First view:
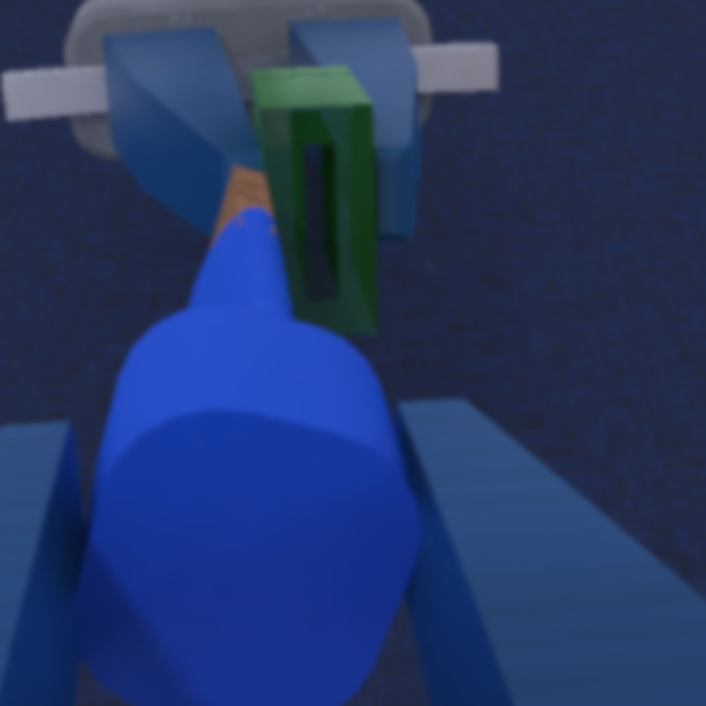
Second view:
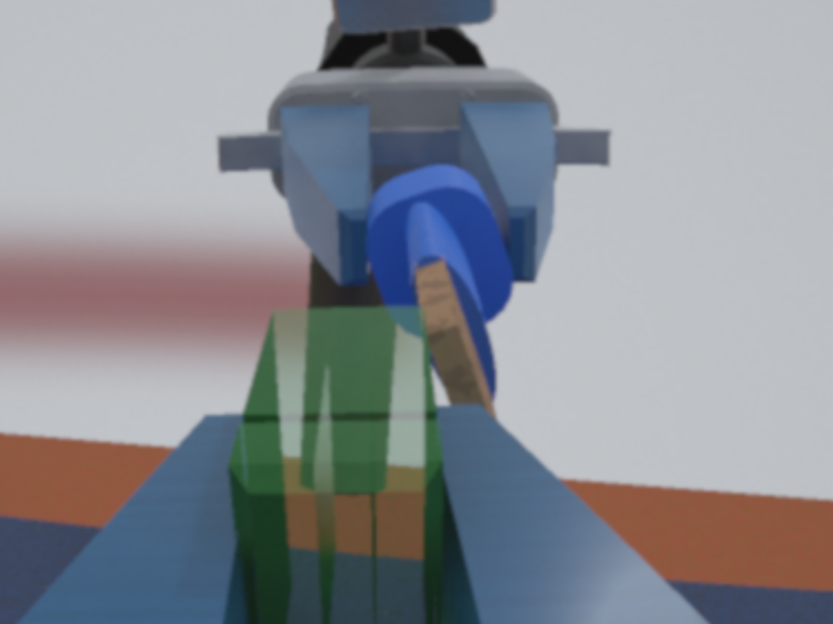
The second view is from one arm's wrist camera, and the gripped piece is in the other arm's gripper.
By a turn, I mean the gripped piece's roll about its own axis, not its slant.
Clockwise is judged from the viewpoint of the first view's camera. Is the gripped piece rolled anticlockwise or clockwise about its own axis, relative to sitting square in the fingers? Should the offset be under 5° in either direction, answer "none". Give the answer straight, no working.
Clockwise
